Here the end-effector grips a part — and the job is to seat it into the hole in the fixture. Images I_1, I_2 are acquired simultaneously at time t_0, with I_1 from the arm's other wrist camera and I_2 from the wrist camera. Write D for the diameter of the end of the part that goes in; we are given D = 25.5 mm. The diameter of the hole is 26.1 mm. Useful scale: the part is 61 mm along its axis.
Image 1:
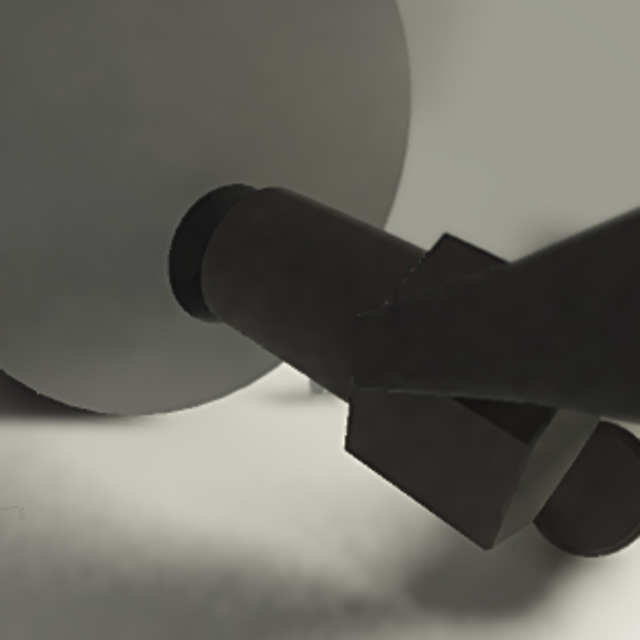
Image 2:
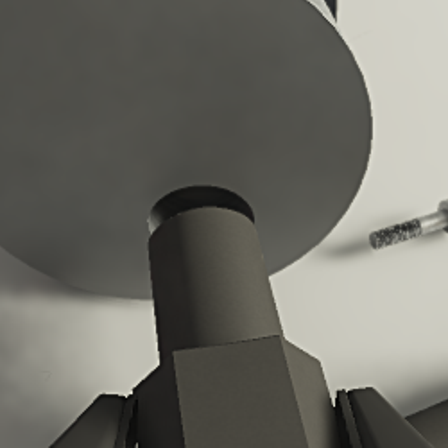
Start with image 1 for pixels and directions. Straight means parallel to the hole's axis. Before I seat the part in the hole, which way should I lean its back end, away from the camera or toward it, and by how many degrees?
Toward the camera, by 7 degrees.
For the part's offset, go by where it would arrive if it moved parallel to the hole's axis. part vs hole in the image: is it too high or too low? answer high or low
high
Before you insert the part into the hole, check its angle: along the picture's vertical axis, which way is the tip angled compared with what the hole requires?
Up
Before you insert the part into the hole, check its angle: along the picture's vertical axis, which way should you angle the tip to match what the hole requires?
Down
